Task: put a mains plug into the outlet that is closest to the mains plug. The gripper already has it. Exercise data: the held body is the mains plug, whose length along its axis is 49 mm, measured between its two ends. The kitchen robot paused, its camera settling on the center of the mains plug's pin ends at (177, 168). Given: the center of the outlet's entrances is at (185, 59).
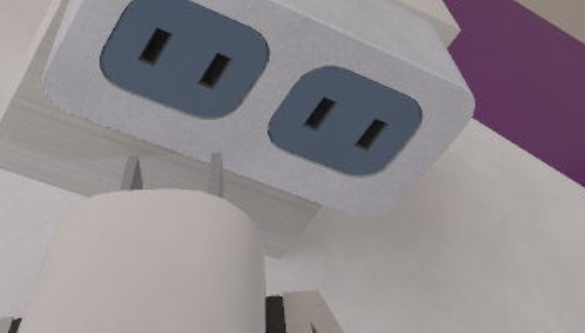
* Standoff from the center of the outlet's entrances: 27 mm
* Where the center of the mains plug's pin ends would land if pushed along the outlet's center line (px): (183, 63)
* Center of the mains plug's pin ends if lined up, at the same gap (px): (180, 164)
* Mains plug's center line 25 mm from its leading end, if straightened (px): (168, 324)

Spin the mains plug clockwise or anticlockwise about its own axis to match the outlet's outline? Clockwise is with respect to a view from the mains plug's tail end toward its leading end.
Clockwise

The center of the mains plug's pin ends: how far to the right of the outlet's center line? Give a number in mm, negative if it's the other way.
0

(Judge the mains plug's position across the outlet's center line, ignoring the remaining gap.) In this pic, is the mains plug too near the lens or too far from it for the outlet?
Too far

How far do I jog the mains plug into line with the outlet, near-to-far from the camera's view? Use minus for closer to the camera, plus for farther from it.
-1 mm

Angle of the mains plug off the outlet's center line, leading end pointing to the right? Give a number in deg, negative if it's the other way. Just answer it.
+5

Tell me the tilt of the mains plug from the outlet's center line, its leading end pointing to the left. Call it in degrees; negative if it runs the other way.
-5
